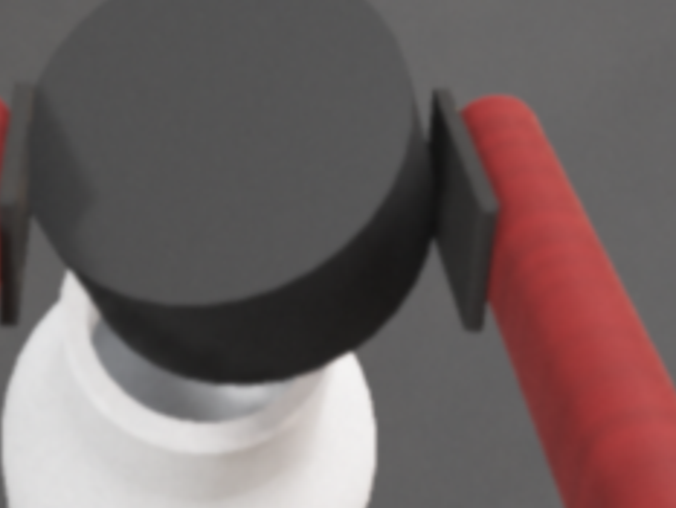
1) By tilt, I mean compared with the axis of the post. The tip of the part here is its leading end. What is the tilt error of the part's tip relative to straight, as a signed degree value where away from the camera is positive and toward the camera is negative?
+3°

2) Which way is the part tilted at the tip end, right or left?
Right

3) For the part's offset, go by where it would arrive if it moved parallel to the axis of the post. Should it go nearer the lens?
Yes

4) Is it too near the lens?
No

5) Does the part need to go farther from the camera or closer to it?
Closer to the camera, by 3.6 mm.

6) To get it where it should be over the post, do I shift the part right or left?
left
